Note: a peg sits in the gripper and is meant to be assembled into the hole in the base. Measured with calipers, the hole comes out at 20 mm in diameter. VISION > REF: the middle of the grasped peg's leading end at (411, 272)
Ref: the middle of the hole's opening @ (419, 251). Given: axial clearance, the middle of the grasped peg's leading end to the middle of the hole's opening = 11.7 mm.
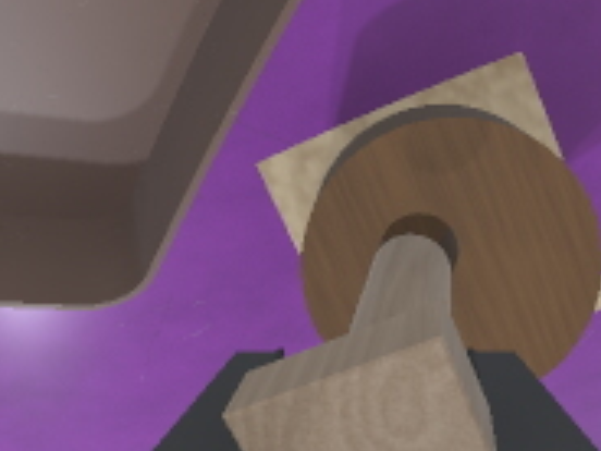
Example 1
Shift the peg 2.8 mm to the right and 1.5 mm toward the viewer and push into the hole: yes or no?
No. Swing the peg's back end 5° to the right, pivoting on its leading end. Then make that move, and push it straight in.
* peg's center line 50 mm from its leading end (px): (397, 354)
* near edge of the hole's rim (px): (412, 213)
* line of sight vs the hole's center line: 16°
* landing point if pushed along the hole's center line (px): (409, 259)
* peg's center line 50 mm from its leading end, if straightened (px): (422, 354)
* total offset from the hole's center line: 3.1 mm
